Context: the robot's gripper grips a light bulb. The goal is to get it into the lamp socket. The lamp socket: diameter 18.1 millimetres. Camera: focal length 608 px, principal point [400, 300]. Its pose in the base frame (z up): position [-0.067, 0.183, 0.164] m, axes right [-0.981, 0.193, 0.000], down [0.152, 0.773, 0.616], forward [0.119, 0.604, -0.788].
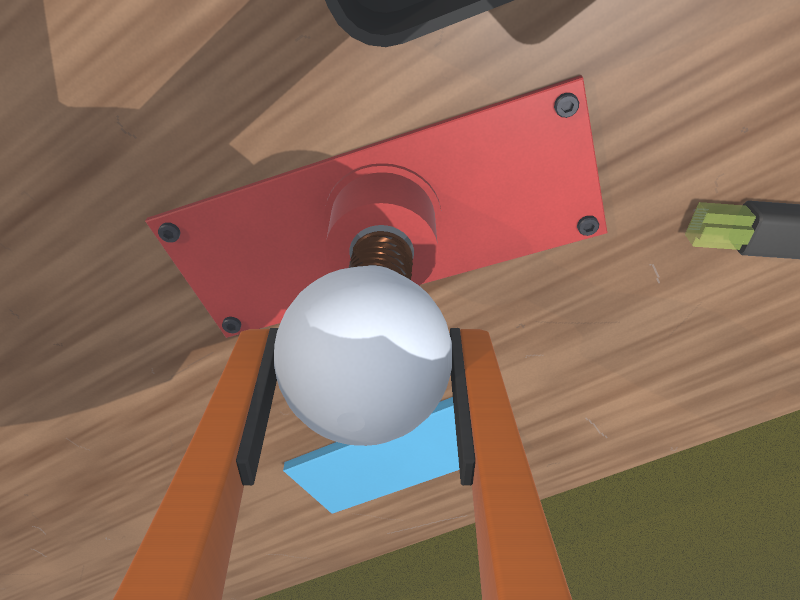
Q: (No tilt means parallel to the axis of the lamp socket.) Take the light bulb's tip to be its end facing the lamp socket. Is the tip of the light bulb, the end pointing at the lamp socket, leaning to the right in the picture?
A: Yes
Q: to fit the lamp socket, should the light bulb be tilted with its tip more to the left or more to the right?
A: left
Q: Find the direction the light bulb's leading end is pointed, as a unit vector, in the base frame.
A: [-0.08, 0.02, -1.00]
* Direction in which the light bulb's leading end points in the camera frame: [0.08, -0.61, 0.79]
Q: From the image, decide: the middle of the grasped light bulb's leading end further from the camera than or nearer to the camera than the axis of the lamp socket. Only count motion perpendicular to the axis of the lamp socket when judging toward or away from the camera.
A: Nearer
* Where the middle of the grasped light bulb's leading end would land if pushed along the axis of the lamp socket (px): [383, 246]
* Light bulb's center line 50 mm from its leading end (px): [357, 389]
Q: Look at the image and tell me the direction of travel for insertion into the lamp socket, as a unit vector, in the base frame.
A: [0.00, 0.00, -1.00]
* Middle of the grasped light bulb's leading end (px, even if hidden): [383, 256]
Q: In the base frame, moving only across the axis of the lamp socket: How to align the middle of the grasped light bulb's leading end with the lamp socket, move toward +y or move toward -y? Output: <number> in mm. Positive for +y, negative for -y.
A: 1.9
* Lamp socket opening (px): [381, 252]
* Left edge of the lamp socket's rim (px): [349, 251]
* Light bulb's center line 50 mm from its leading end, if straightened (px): [377, 391]
